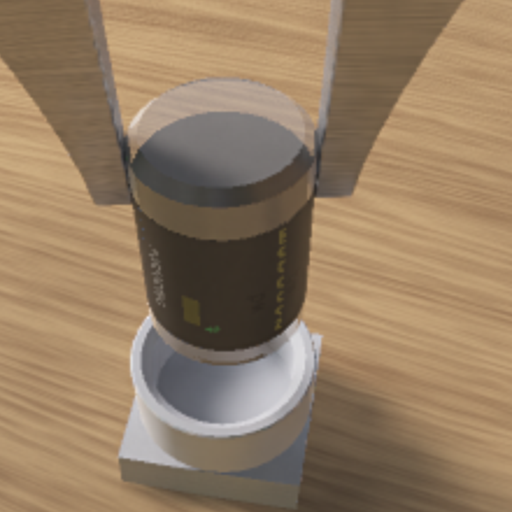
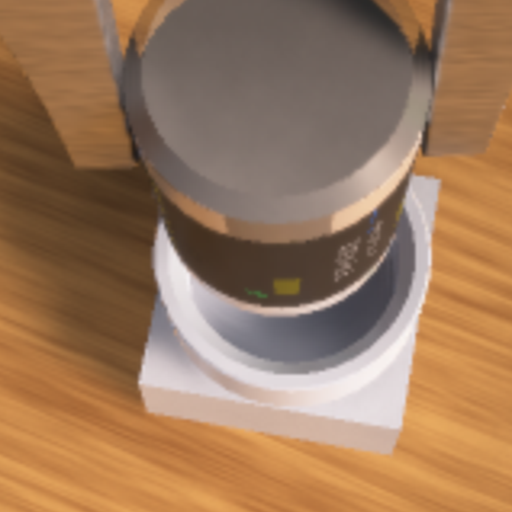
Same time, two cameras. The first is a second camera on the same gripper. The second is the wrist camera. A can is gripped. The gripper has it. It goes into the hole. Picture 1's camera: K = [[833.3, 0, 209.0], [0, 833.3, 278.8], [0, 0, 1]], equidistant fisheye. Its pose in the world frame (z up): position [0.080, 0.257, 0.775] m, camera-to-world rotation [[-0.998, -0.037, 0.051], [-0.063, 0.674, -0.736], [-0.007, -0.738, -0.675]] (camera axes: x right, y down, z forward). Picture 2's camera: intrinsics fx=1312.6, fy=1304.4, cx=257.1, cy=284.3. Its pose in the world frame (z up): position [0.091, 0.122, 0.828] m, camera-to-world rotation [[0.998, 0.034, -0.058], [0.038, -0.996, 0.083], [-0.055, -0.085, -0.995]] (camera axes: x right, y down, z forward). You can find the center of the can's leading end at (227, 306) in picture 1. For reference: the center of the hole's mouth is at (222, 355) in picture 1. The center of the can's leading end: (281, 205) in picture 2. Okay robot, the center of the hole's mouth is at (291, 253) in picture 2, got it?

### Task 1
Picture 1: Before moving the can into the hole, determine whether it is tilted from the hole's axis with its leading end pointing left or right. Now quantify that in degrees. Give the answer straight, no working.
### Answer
0°
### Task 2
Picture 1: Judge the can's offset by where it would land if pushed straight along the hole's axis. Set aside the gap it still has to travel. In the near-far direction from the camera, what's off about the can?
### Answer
It's too near the camera.
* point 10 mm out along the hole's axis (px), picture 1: (221, 327)
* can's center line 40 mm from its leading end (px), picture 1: (221, 146)
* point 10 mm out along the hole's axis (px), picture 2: (291, 233)
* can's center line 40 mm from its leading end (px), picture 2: (276, 82)
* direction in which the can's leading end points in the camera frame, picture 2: [0.03, 0.23, 0.97]
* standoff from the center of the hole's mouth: 18.4 mm
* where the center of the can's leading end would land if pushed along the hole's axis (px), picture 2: (282, 244)
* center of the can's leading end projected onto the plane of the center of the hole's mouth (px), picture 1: (228, 360)
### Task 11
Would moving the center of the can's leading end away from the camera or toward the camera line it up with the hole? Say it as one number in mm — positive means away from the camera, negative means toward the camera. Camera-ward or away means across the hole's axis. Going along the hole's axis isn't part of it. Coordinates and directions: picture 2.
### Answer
-1.3
